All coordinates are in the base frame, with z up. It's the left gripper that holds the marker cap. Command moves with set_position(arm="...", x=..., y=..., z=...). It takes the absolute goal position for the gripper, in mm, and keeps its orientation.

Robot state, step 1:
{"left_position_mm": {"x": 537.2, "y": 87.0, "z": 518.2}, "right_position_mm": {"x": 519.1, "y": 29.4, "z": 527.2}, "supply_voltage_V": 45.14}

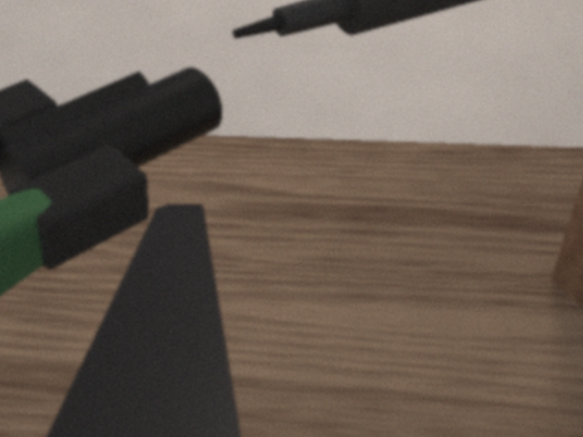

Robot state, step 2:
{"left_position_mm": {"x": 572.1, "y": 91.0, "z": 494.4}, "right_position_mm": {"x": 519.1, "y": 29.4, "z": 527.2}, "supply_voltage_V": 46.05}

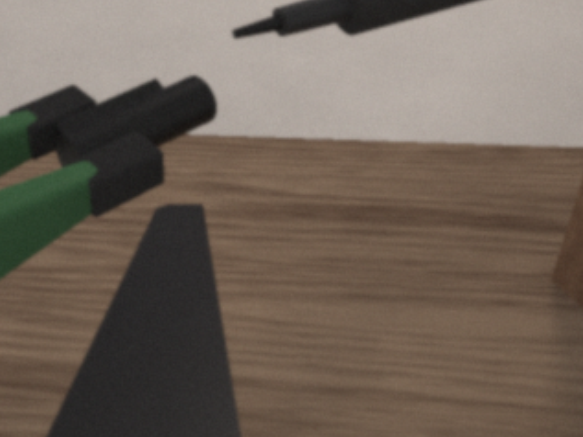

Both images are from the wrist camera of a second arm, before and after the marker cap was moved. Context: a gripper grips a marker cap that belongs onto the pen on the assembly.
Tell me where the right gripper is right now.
{"x": 519.1, "y": 29.4, "z": 527.2}
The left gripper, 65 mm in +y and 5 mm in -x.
set_position(arm="left", x=567.1, y=156.0, z=494.4)
